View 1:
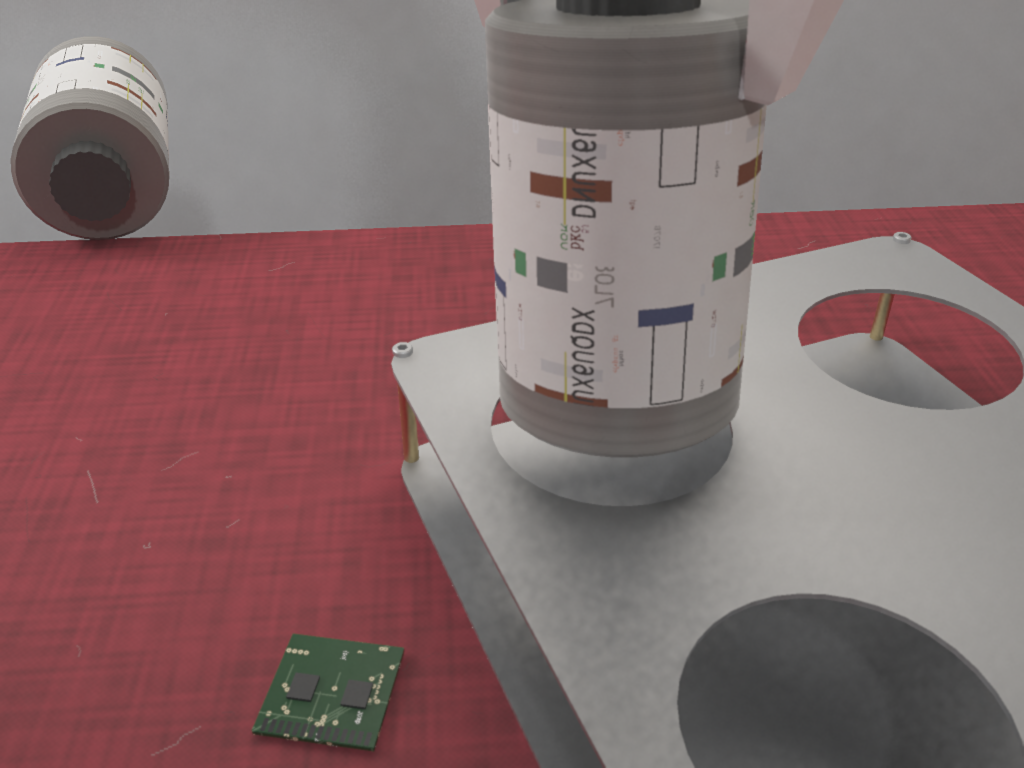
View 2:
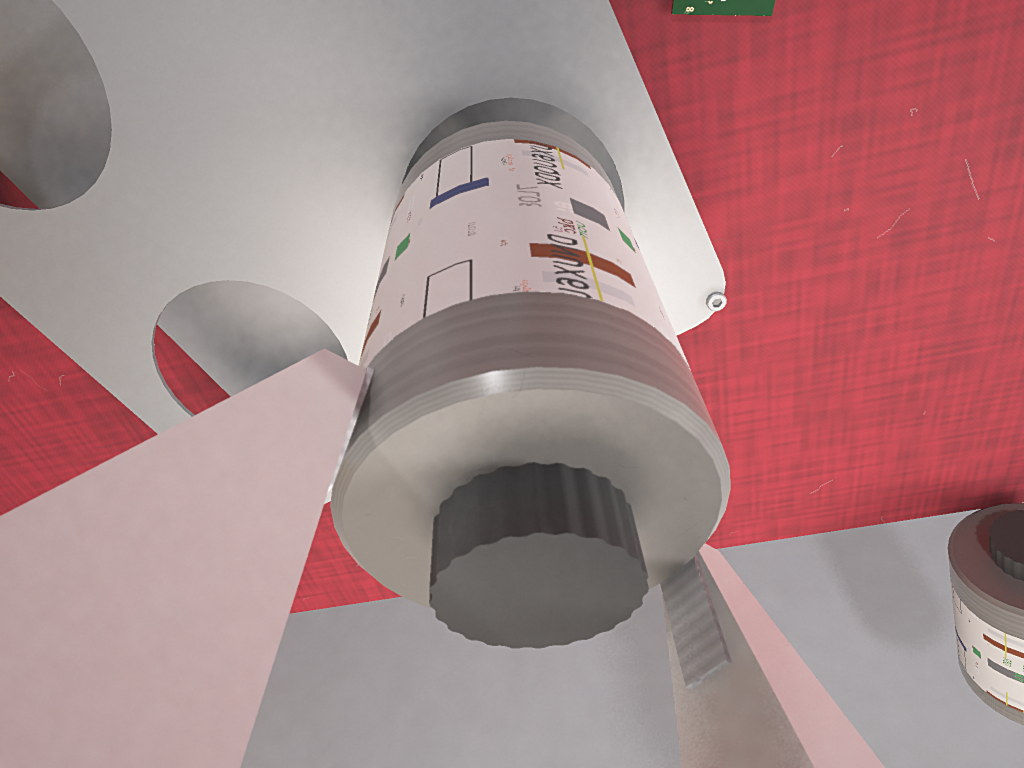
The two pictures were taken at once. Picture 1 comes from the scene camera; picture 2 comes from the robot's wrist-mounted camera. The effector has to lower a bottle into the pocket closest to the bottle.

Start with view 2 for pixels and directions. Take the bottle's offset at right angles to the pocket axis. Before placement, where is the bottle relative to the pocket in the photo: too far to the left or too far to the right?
It's too far to the left.

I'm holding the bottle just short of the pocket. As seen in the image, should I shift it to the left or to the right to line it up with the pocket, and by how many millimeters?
To the right, 1 mm

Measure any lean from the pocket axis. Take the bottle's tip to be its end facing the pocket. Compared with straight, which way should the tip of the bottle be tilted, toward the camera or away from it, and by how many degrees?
Away from the camera, 8°

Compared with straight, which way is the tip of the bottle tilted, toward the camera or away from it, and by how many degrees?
Toward the camera, 8°

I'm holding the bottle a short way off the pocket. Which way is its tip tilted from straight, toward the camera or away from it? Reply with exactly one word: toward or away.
toward

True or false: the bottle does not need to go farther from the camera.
True

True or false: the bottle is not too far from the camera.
False

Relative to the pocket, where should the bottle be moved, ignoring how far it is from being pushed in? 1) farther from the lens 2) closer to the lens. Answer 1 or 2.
2

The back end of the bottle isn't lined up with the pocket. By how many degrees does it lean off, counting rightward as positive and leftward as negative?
+3°

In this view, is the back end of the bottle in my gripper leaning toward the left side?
No
